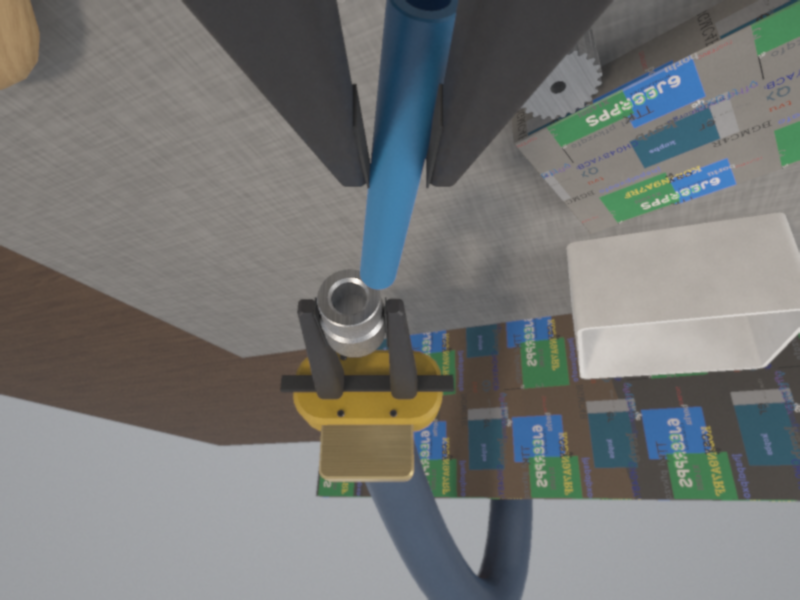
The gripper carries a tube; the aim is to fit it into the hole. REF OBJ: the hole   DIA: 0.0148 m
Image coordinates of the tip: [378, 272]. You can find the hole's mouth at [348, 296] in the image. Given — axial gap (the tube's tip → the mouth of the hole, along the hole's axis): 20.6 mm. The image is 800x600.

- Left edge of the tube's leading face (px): [359, 274]
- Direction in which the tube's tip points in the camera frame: [-0.12, 0.39, 0.91]
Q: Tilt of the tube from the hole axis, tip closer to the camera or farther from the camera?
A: Farther
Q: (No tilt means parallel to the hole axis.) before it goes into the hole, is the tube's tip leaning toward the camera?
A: no
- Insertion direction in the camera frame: [0.00, 0.41, 0.91]
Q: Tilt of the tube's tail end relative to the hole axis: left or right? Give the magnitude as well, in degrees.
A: 6° right
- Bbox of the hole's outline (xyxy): [330, 280, 366, 313]
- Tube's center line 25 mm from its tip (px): [384, 238]
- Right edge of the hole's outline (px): [366, 294]
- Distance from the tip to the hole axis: 12.8 mm
